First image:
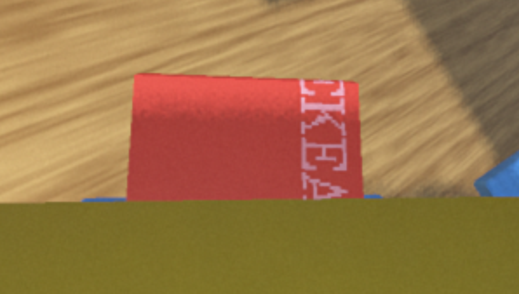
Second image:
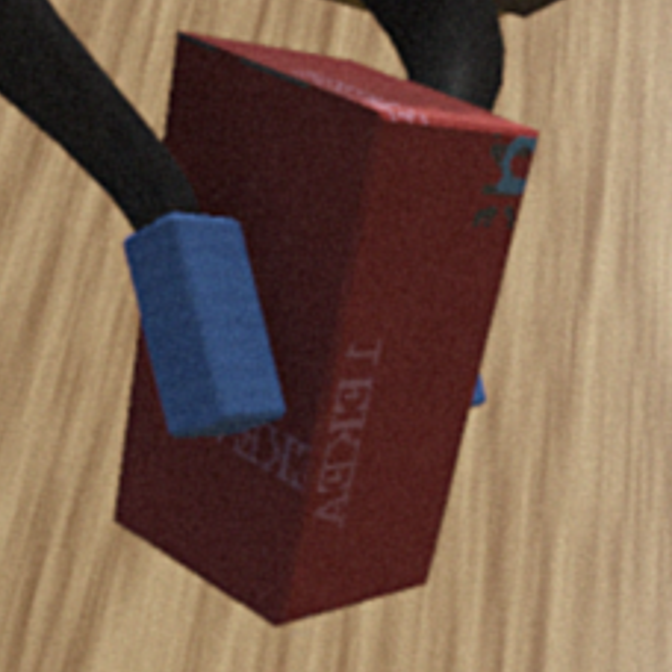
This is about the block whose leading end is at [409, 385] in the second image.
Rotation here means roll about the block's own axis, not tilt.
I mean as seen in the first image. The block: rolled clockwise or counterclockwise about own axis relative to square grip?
Clockwise
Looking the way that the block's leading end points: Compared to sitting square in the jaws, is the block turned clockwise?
Yes
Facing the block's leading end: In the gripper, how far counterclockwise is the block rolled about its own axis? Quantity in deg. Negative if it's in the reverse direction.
3
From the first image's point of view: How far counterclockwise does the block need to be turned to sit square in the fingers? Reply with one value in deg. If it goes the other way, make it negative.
3
